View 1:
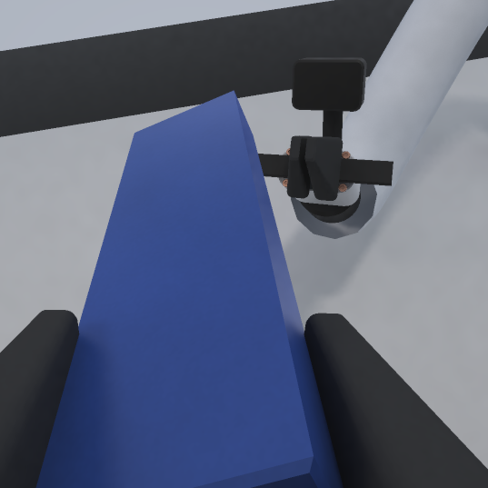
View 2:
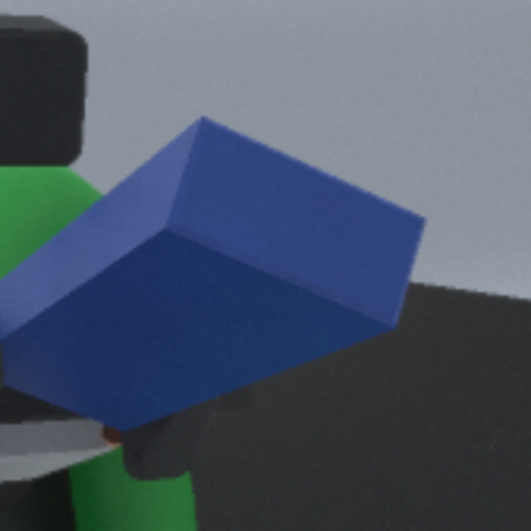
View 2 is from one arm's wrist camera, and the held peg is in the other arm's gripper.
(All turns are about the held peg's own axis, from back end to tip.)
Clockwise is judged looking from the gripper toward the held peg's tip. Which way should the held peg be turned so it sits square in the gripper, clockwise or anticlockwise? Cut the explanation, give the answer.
clockwise

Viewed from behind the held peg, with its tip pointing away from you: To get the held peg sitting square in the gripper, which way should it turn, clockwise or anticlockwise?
clockwise
